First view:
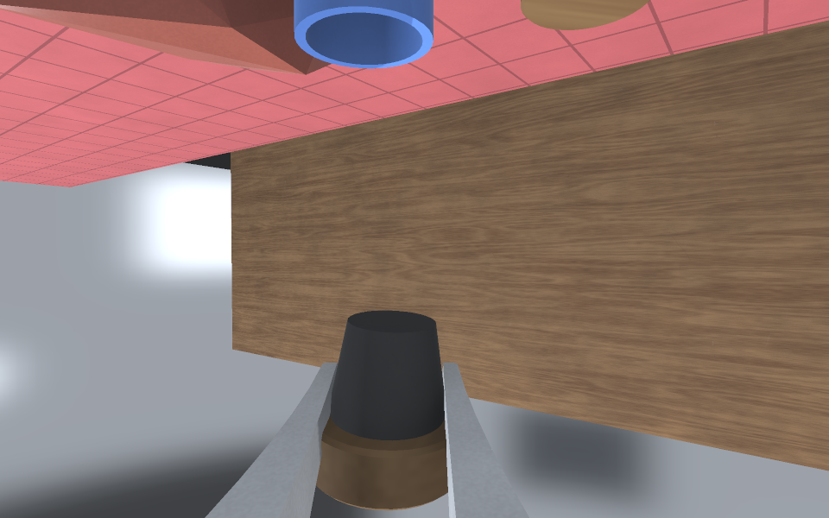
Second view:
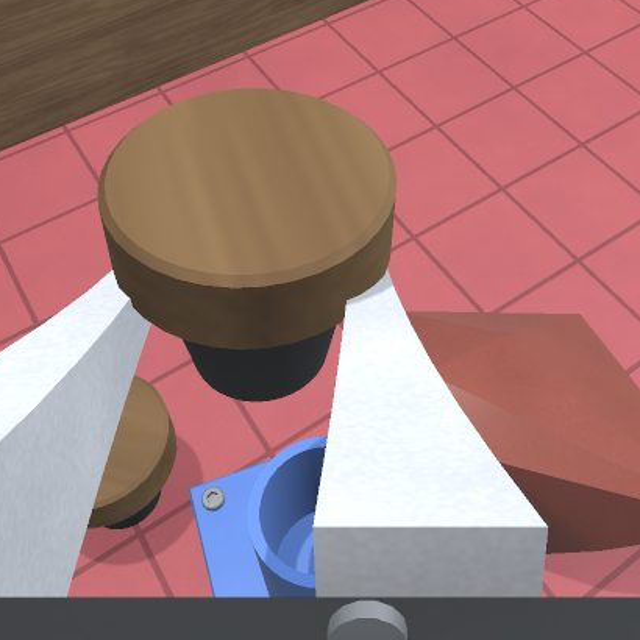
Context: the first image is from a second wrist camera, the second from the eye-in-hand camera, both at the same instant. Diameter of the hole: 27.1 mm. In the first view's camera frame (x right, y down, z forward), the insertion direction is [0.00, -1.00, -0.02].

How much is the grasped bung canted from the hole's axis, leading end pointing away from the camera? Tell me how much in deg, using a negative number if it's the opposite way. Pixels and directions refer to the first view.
-6

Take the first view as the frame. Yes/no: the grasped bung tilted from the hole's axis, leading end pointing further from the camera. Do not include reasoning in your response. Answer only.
No

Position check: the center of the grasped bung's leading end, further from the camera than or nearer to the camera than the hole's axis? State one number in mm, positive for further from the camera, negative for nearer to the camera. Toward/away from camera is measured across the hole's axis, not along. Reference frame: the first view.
-1.0

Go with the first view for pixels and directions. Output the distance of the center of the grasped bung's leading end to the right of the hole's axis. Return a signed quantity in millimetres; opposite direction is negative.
+6.1

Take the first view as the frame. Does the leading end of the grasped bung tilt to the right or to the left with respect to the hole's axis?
Right

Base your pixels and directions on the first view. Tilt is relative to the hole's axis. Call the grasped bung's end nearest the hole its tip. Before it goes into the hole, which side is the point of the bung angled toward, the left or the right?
It's angled toward the right.
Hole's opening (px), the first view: (364, 41)
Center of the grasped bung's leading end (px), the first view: (392, 320)
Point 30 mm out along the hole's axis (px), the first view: (365, 170)
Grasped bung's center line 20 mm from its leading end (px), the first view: (388, 402)
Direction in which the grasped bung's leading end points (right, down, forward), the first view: [0.05, -0.99, -0.12]
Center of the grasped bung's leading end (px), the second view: (261, 344)
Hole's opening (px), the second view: (323, 507)
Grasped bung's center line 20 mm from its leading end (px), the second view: (255, 255)
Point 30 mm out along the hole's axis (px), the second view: (315, 443)
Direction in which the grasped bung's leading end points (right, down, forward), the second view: [-0.06, 0.75, 0.66]
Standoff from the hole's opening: 65.1 mm
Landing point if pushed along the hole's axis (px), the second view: (294, 509)
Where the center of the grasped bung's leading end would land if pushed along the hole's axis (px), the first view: (391, 40)

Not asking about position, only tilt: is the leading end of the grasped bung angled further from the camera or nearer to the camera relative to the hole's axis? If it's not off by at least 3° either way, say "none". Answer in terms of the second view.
Nearer
